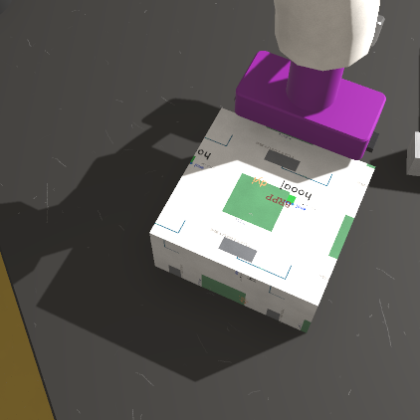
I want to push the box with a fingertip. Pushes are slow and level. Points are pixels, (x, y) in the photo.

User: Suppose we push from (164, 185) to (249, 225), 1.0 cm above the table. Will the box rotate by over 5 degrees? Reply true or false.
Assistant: false

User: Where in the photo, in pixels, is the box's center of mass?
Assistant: (262, 217)

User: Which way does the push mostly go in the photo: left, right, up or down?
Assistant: right
